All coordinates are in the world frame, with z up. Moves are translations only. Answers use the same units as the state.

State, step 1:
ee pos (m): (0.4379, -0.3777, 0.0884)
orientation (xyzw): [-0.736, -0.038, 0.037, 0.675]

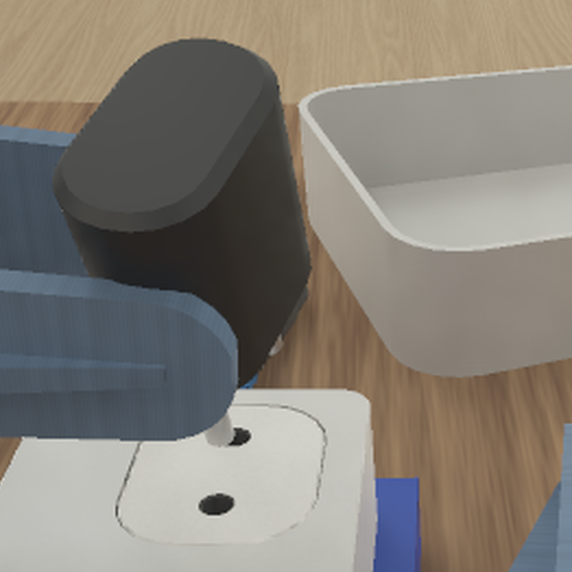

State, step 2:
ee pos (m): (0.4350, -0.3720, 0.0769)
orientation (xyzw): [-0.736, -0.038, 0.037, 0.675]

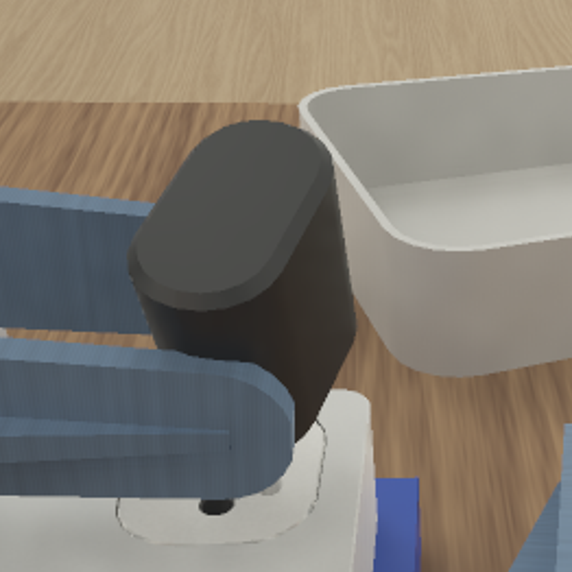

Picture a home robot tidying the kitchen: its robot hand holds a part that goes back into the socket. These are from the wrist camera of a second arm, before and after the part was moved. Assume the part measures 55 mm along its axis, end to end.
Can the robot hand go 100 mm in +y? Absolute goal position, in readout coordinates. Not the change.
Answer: (0.4350, -0.2720, 0.0769)

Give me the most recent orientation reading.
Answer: [-0.736, -0.038, 0.037, 0.675]

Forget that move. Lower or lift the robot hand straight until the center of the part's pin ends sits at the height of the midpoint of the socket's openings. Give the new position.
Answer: (0.4350, -0.3720, 0.0706)
